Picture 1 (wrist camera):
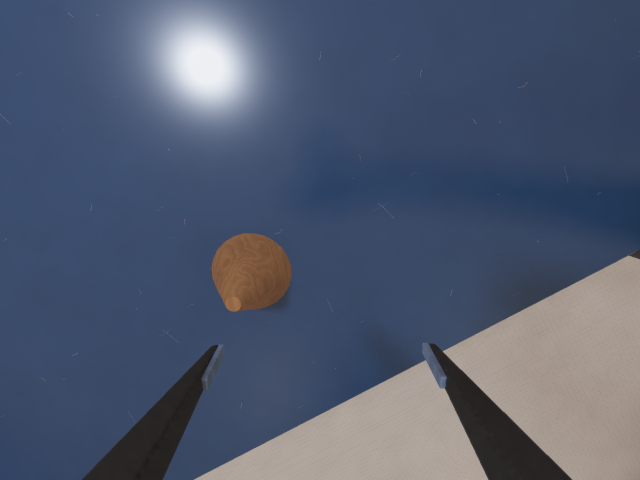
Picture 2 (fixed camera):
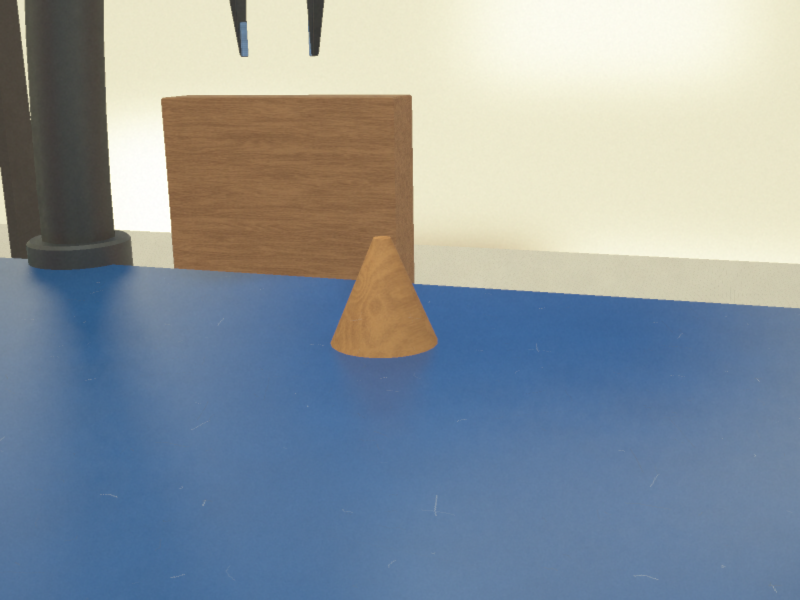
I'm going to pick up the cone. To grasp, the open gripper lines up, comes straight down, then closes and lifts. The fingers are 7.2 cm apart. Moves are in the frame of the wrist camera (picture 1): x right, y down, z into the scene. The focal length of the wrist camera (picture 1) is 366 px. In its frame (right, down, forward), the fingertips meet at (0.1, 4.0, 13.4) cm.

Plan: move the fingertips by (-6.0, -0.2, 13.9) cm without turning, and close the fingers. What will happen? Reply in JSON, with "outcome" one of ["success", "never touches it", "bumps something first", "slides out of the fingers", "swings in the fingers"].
{"outcome": "success"}
